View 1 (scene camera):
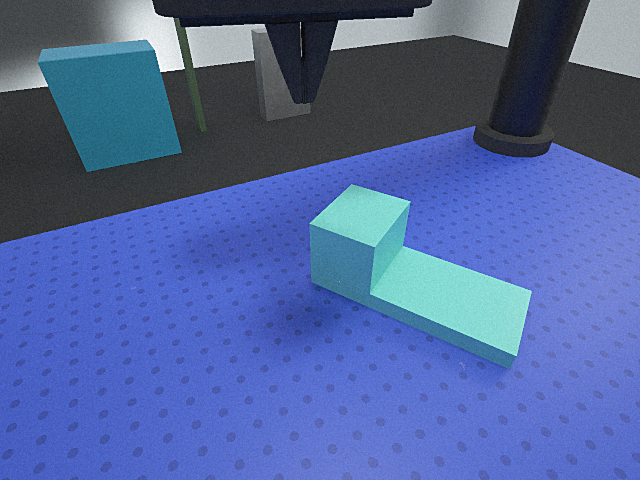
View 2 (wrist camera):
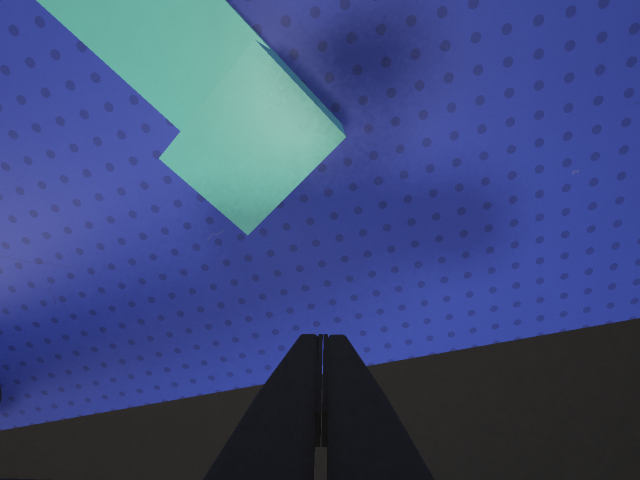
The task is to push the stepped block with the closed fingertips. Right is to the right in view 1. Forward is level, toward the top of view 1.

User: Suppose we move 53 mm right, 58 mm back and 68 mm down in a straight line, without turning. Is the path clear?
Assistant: No
